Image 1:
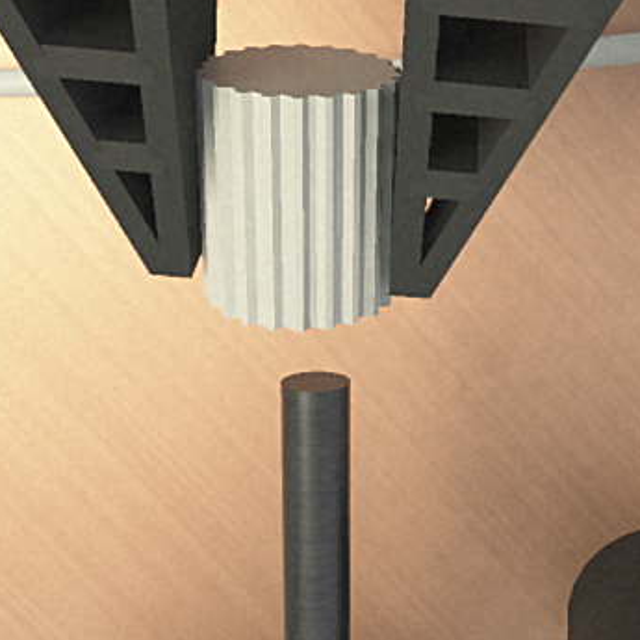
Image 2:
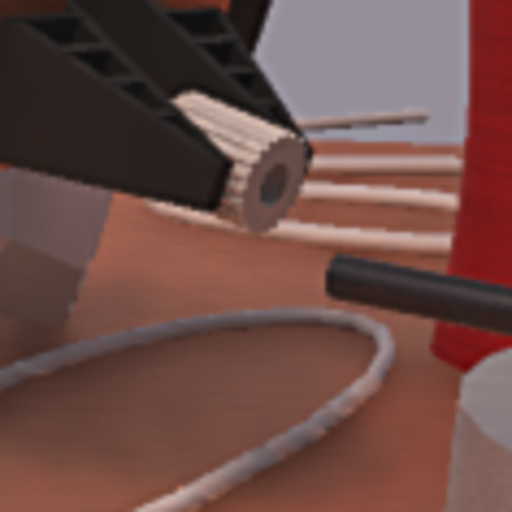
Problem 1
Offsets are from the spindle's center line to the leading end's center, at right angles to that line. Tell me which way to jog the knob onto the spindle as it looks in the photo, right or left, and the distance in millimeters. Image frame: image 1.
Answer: Right, 1 millimeter

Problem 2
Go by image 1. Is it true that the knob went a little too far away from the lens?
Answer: No

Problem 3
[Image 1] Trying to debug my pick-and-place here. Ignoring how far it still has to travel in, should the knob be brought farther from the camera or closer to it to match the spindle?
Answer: Farther

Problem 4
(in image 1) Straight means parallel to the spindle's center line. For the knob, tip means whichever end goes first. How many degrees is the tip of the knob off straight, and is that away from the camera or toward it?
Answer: 12°, away from the camera

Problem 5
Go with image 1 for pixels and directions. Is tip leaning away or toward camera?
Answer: away
